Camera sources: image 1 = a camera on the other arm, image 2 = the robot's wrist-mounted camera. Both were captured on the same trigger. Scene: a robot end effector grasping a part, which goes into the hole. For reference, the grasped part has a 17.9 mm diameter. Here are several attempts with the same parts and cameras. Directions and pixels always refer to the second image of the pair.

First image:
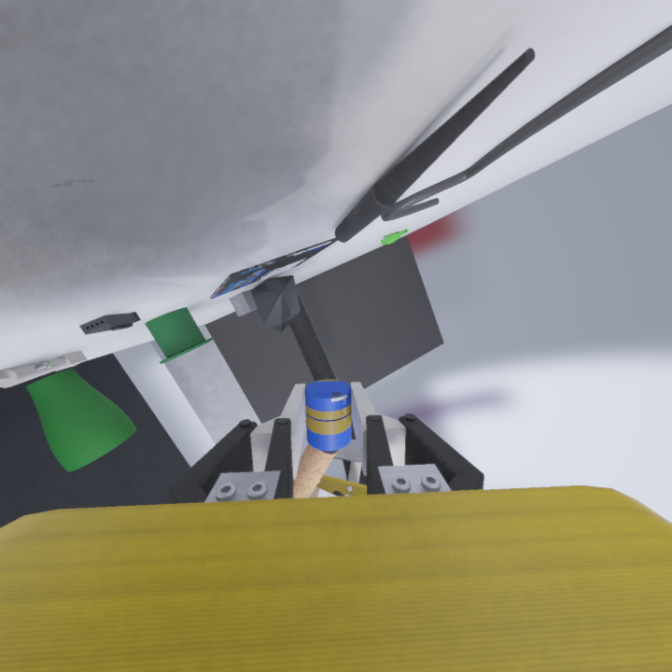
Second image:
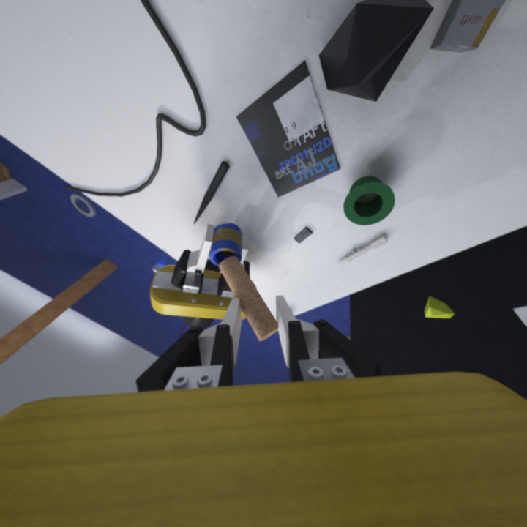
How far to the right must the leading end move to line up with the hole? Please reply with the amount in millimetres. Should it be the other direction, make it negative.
-2.6

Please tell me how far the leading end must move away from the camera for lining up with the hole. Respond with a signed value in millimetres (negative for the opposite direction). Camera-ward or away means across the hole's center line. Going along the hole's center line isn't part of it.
-0.3

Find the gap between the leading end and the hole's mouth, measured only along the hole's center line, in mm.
4.4

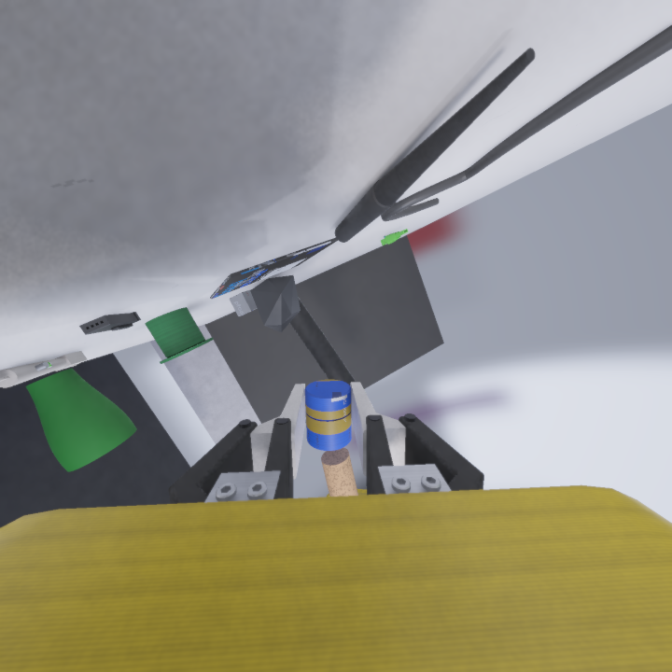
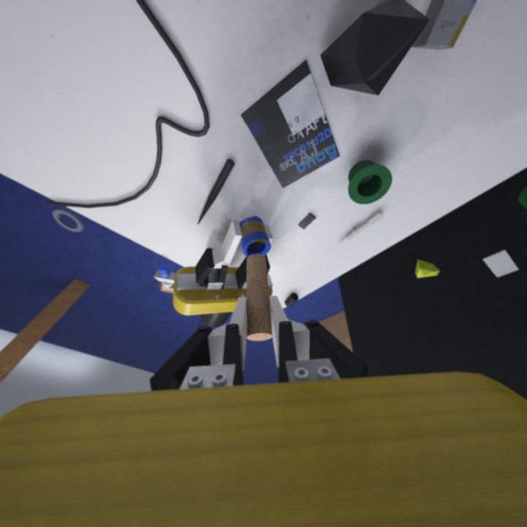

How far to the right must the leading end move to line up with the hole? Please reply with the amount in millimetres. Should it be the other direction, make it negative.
3.5

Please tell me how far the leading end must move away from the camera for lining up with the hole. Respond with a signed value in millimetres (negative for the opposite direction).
0.6

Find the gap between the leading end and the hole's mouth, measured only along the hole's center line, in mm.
12.4

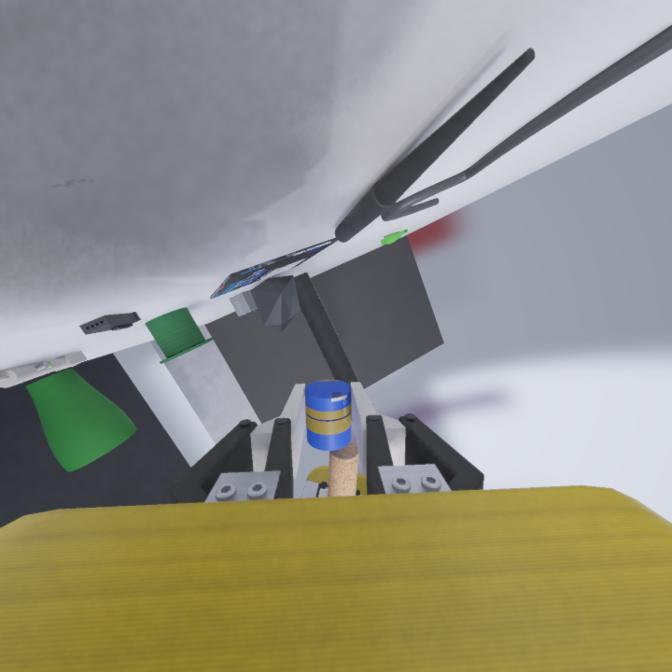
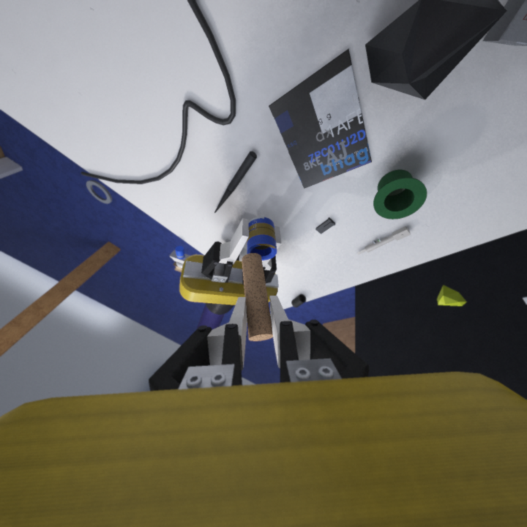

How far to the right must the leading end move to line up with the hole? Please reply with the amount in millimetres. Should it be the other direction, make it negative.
9.7

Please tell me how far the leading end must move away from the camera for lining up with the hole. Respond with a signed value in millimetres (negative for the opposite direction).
0.3

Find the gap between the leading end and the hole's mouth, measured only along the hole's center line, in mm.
6.6

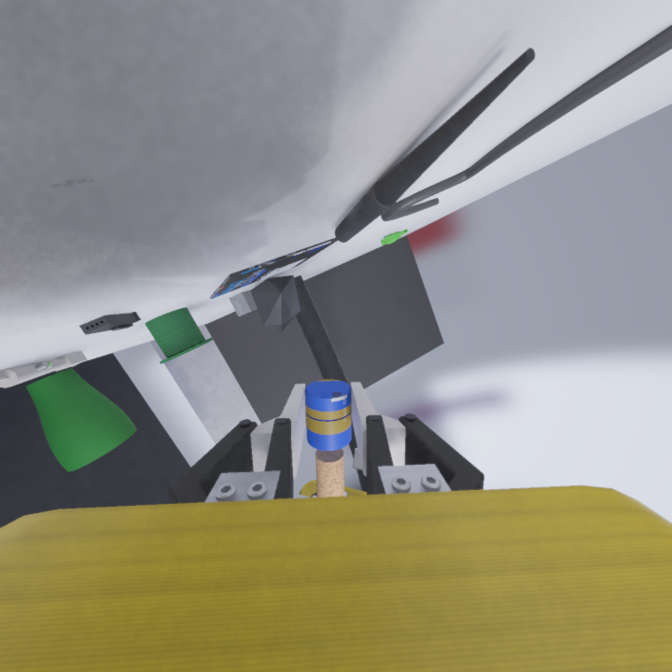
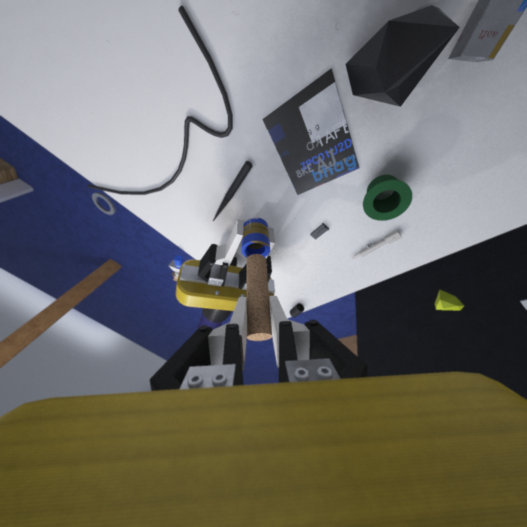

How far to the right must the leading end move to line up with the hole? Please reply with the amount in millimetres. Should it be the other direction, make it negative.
0.0

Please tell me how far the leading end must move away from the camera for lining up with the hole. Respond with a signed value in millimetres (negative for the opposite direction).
0.0

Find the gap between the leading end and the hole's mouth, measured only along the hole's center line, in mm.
11.3

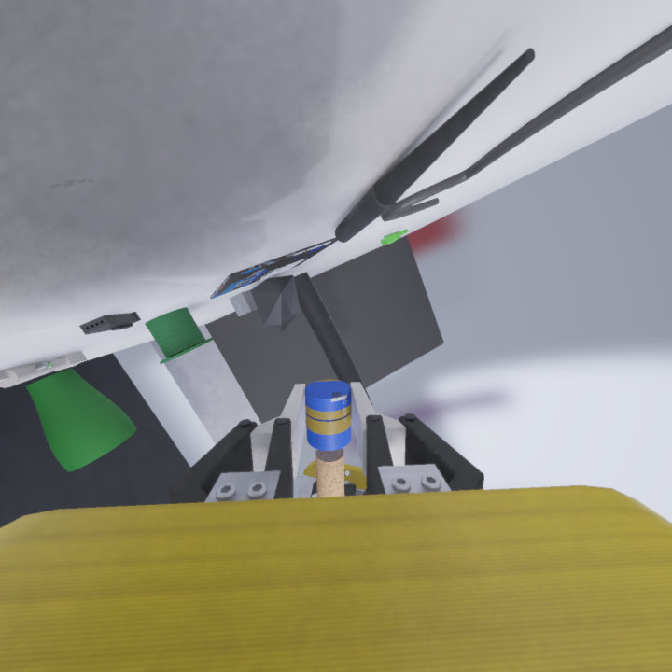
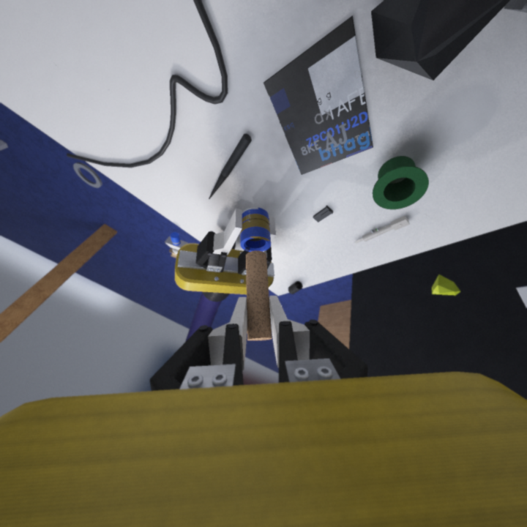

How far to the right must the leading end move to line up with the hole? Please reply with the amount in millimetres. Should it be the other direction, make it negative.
0.1

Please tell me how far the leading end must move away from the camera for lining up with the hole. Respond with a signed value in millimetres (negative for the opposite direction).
0.1

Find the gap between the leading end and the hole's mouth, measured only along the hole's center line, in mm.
11.1
